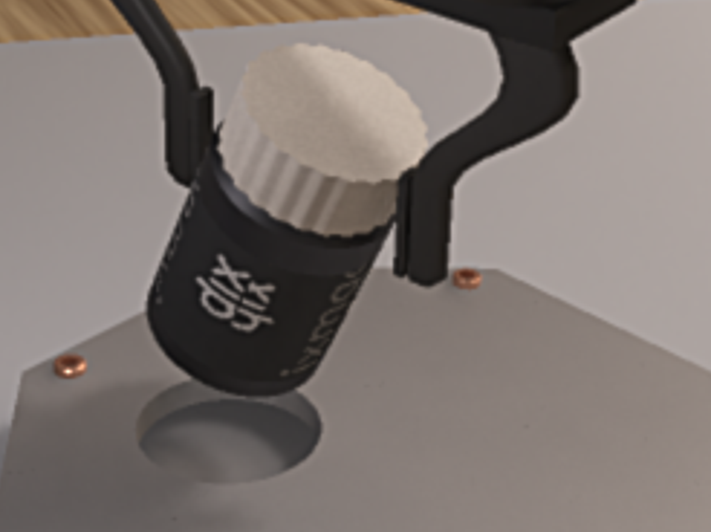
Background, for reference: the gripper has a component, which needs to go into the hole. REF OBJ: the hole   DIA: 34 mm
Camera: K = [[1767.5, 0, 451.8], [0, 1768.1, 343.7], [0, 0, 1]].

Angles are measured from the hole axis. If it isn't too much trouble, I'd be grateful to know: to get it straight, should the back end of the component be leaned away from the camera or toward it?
Away

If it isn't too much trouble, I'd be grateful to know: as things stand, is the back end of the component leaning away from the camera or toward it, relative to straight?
Toward

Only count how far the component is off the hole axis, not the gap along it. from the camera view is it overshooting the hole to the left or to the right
to the right

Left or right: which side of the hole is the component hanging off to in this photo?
right

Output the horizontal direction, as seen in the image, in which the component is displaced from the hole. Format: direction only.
right

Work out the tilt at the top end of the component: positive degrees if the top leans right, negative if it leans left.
+18°

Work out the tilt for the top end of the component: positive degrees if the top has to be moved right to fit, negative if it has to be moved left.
-18°
